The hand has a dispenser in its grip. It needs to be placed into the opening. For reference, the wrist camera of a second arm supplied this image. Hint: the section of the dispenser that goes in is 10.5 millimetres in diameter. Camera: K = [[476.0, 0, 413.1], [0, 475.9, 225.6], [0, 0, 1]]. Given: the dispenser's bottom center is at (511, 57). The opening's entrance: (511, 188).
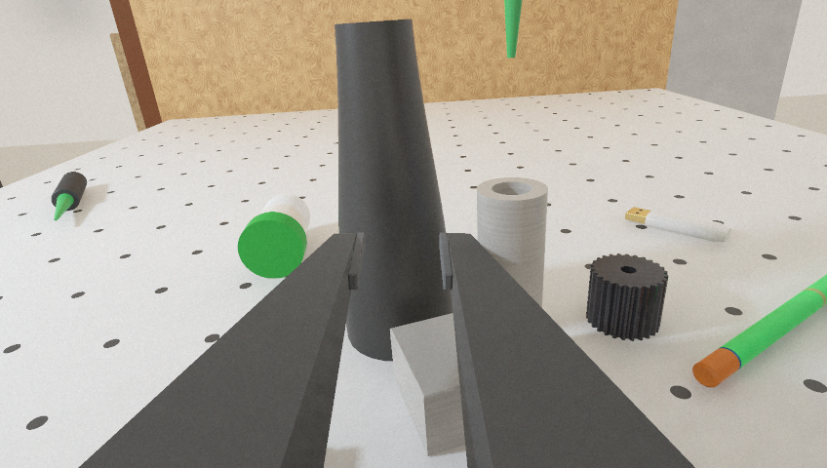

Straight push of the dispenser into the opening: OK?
No. Move the dispenser 0.8 mm right and 1.9 mm closer to the camera. Then slide it straight in.

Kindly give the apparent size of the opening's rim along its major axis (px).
41 px

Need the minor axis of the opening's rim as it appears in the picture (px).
13 px

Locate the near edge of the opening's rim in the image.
(511, 195)

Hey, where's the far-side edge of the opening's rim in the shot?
(511, 181)

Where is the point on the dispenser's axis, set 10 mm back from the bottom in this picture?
(512, 15)

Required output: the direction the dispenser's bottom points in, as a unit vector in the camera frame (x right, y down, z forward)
[0.04, 0.93, 0.37]

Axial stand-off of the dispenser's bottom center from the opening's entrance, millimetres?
35.1 mm

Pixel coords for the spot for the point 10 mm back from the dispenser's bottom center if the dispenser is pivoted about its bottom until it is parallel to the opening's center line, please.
(511, 15)
